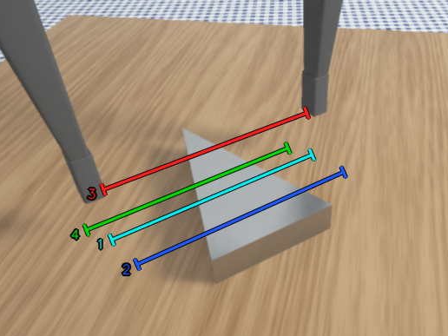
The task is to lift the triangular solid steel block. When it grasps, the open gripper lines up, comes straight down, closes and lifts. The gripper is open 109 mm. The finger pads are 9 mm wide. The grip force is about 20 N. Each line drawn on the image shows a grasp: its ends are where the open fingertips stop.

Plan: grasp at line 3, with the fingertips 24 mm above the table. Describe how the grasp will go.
The fingers miss it, and close on air.
